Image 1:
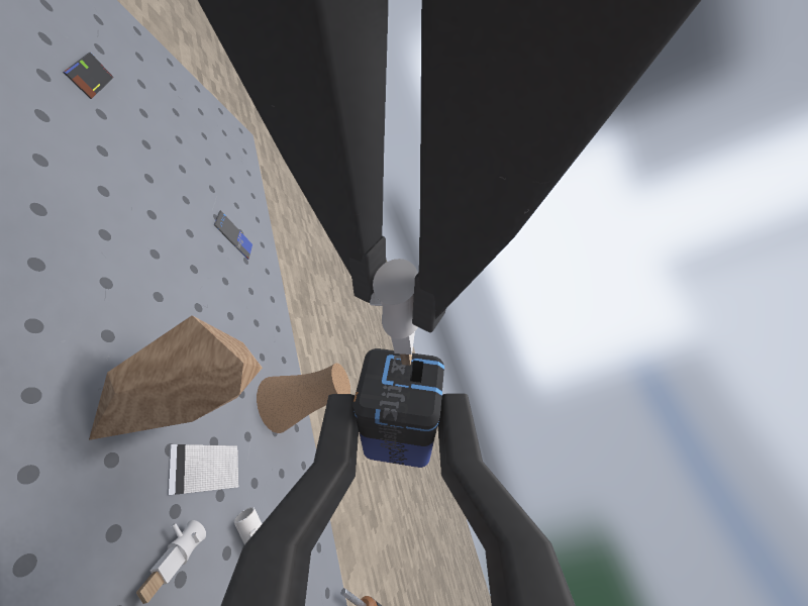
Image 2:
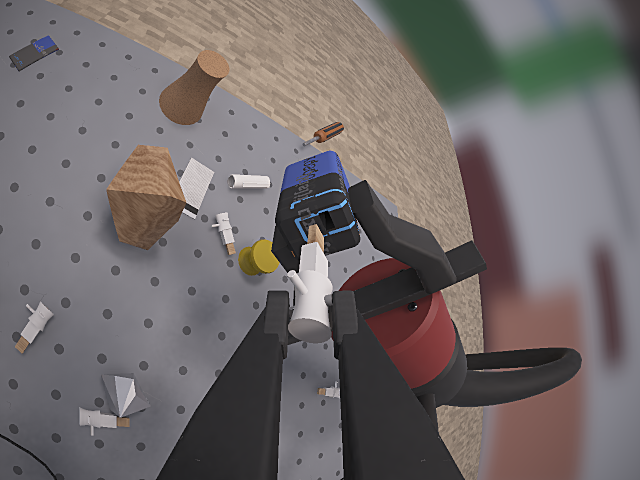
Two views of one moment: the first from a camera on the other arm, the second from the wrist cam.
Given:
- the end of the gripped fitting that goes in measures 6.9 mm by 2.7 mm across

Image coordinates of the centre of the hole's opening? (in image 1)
[417, 371]
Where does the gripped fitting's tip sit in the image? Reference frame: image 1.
[407, 355]
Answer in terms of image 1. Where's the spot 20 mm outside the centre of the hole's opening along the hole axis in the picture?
[420, 336]
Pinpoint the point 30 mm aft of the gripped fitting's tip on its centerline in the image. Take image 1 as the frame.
[398, 299]
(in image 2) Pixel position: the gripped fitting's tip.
[316, 232]
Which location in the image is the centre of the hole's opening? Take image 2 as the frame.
[326, 220]
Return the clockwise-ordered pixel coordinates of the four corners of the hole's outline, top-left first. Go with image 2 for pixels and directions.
[318, 213], [327, 210], [335, 227], [325, 230]
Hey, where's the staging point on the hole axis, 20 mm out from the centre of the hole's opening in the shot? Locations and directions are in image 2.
[328, 257]
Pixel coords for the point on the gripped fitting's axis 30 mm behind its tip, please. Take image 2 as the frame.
[311, 307]
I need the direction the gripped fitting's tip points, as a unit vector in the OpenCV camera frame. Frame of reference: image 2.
[0.05, -0.68, 0.73]
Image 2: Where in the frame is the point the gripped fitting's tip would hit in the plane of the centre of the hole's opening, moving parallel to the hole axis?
[316, 220]
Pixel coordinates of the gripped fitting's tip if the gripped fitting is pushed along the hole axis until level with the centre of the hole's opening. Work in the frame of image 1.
[407, 366]
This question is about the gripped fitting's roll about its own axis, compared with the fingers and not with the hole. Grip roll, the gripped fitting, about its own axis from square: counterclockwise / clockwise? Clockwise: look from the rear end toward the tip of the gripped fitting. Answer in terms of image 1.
Counterclockwise
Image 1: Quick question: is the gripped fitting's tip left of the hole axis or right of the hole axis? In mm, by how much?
Left, 3.3 mm
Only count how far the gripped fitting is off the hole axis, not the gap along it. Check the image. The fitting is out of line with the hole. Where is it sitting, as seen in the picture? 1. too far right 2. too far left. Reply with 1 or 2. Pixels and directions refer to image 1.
2
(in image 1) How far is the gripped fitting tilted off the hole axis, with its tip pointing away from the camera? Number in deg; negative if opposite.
4.5
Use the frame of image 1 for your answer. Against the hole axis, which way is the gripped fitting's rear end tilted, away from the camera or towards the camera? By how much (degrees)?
Towards, 4.5 degrees
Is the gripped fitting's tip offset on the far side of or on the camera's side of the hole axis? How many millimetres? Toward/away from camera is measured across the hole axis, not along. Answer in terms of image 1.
Far side, 1.5 mm
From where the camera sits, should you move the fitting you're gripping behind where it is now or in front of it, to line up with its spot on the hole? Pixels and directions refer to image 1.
In front
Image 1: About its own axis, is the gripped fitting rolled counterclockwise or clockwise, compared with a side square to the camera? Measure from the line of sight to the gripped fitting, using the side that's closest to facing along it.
Clockwise
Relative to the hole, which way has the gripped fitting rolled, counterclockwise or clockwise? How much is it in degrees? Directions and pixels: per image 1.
Counterclockwise, 0.8 degrees
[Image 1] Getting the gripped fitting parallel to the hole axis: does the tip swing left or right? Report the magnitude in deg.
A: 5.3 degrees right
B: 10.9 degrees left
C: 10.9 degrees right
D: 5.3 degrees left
D
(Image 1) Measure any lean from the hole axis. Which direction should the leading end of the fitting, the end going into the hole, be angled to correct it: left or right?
left
